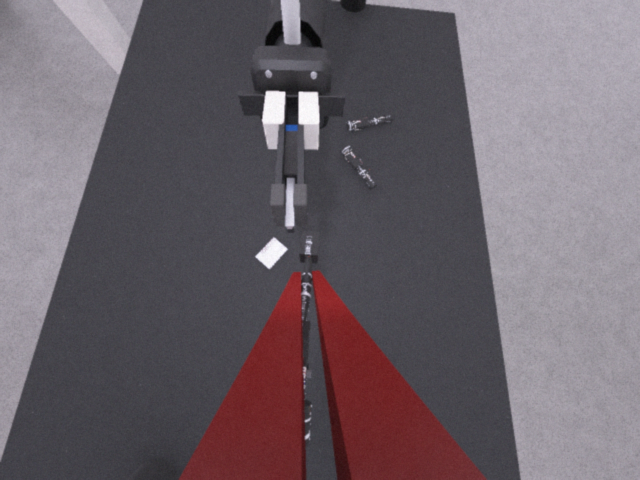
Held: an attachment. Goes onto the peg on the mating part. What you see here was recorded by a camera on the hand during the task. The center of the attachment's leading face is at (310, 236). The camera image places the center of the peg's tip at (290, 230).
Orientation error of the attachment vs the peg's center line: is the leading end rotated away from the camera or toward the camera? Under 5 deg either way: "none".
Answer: none
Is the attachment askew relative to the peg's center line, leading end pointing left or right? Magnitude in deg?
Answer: 6 deg right
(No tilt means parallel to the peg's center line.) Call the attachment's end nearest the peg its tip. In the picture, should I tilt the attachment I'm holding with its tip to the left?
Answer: Yes
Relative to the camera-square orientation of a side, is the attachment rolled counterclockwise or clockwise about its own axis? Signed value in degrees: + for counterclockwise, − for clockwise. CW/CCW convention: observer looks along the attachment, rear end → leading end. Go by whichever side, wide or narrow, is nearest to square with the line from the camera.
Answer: 3
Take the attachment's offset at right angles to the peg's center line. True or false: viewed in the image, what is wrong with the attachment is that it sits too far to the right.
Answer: True
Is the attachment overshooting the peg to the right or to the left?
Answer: right
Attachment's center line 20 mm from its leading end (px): (307, 268)
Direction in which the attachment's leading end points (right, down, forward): [0.06, -0.88, 0.46]
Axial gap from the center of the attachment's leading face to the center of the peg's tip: 4 mm
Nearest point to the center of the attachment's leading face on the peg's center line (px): (289, 236)
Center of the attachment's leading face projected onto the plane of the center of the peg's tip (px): (310, 230)
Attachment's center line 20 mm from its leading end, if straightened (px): (311, 268)
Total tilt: 6 deg
